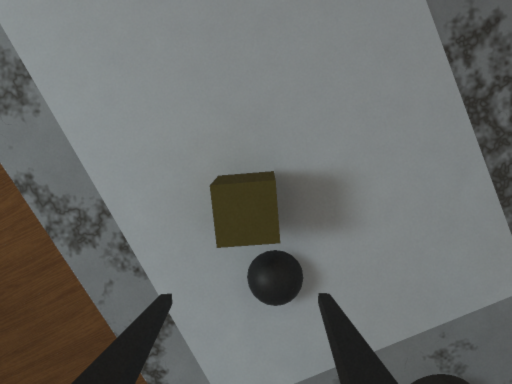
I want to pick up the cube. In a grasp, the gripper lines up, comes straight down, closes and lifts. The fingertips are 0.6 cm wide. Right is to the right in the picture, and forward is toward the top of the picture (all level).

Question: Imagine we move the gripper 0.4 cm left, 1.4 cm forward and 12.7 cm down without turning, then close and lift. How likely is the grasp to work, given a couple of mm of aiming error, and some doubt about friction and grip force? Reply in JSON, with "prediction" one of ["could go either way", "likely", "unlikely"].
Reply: {"prediction": "likely"}
